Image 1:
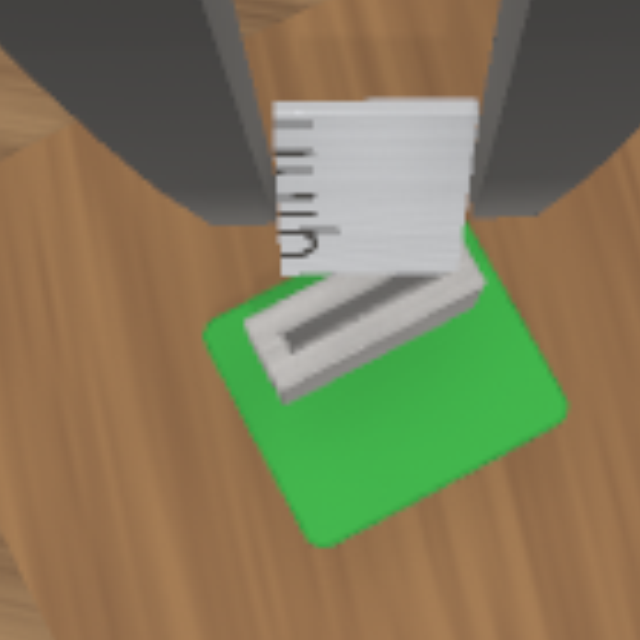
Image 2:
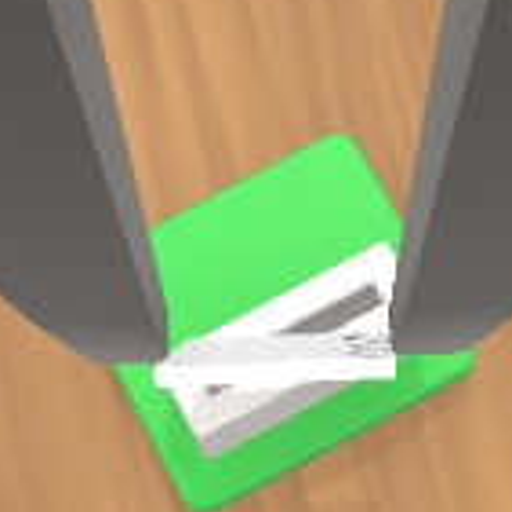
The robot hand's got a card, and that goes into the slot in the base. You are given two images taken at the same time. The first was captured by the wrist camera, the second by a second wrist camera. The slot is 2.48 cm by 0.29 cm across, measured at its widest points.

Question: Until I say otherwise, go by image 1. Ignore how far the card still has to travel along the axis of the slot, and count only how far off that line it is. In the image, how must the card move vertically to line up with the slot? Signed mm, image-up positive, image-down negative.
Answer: -2.9 mm

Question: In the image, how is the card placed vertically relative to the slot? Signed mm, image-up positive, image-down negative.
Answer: +2.9 mm

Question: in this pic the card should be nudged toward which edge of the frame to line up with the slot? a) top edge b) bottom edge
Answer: b

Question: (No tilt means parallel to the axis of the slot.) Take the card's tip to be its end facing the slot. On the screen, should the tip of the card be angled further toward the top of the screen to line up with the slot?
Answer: Yes

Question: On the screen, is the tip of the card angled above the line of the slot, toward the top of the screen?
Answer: No

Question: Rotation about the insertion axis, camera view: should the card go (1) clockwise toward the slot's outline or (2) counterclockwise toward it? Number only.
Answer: 2

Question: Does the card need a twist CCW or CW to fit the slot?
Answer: It needs a 26° twist CCW.
